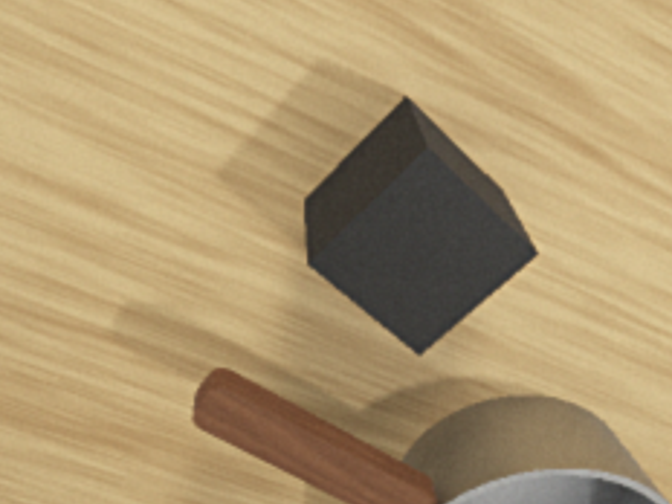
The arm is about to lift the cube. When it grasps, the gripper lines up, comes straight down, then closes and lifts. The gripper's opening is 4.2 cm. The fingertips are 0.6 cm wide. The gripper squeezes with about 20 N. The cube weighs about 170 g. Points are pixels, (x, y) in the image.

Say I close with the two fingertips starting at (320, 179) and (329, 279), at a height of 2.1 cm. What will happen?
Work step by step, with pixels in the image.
Way in: clear.
The fingers overlap it by 3.6 cm from their tips.
They meet a corner or a slope.
That's too steep for friction to hold.
Answer: It slips out as the fingers close.
